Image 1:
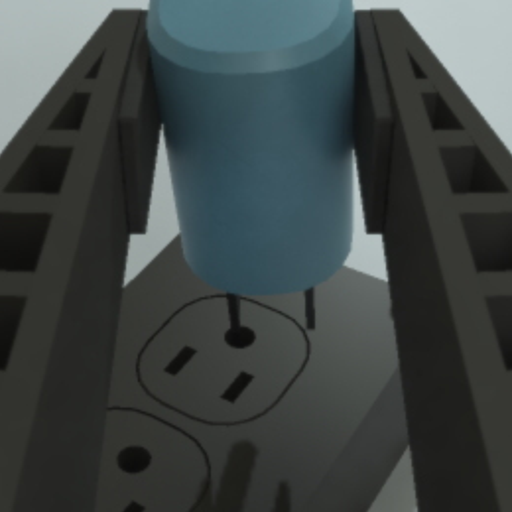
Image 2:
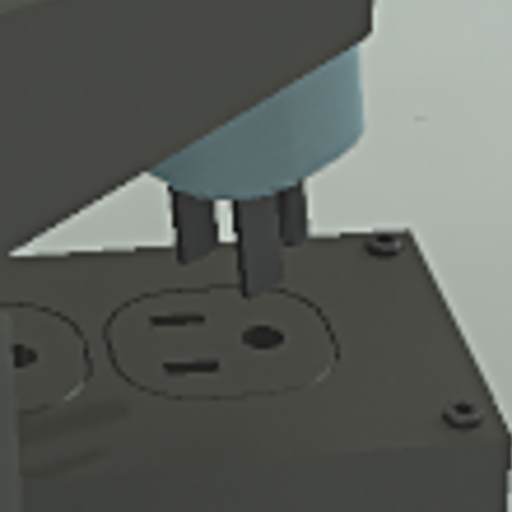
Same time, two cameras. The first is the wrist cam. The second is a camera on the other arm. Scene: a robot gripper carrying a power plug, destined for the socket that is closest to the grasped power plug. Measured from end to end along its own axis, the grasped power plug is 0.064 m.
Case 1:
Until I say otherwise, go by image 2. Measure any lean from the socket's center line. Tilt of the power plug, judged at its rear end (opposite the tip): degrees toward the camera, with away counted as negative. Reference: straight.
3°
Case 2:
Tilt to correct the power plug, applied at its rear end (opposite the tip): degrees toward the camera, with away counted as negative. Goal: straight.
-3°
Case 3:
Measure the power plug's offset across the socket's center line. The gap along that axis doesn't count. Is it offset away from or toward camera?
Toward
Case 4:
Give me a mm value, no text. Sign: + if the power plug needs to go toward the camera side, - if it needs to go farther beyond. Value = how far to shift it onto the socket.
-8.1
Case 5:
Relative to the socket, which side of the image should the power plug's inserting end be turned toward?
Left
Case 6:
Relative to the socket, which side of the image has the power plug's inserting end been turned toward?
Right
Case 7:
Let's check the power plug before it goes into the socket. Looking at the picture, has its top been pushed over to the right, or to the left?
Left
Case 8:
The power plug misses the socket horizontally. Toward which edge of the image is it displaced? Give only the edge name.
right
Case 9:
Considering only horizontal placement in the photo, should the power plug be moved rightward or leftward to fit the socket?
It should be moved leftward.
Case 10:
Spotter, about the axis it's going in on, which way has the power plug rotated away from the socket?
Counterclockwise
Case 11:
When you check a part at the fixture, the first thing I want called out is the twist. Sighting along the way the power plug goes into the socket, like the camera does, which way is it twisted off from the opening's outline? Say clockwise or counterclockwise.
counterclockwise
